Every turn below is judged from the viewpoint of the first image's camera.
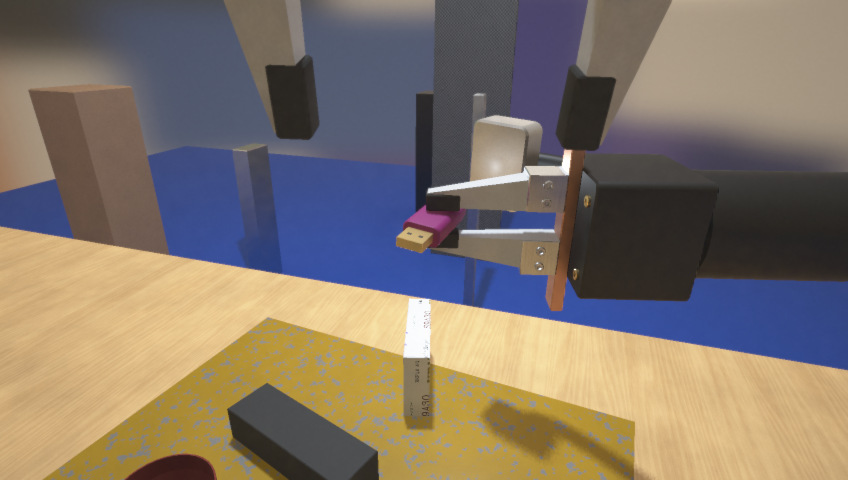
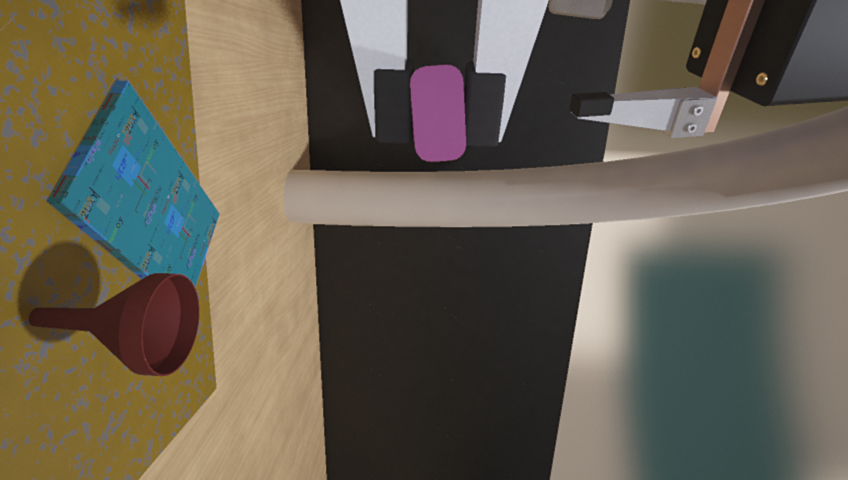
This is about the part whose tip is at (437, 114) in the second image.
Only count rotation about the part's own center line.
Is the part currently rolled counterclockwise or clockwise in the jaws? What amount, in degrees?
6 degrees clockwise

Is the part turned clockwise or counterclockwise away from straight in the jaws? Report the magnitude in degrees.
6 degrees clockwise
